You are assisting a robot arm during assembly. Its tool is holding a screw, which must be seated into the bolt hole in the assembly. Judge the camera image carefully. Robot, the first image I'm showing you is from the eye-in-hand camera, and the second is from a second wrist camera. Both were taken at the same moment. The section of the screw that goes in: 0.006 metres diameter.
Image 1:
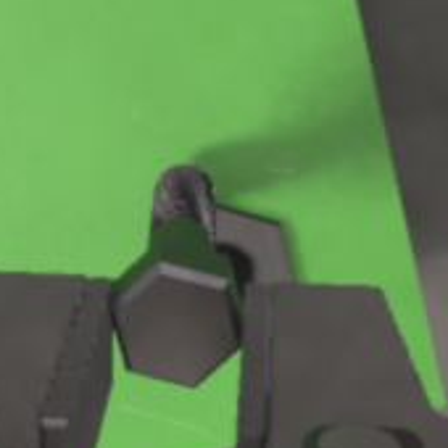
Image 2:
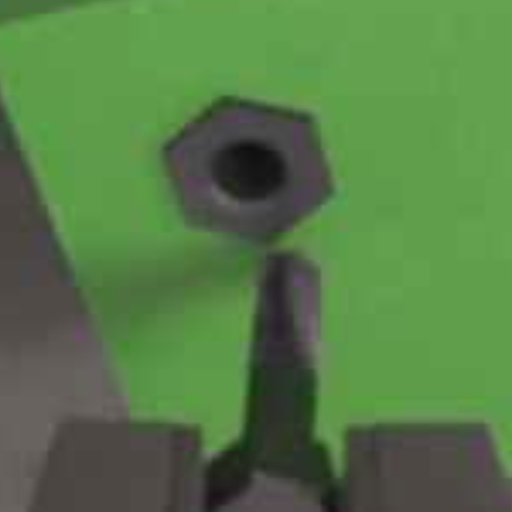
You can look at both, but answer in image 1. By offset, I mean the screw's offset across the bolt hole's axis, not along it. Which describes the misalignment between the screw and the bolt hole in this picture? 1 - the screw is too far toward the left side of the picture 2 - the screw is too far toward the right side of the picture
1
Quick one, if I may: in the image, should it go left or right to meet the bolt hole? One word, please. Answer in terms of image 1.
right
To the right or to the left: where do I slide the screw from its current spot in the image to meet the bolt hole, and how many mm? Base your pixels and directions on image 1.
To the right, 5 mm
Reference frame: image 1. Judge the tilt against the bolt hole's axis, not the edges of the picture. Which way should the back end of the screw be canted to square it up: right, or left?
It should be canted left.
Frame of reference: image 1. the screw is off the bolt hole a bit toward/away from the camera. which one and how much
toward, 9 mm
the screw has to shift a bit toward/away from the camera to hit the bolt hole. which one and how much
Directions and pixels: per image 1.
away, 9 mm
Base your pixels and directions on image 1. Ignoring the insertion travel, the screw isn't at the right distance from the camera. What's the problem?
It's too close to the camera.
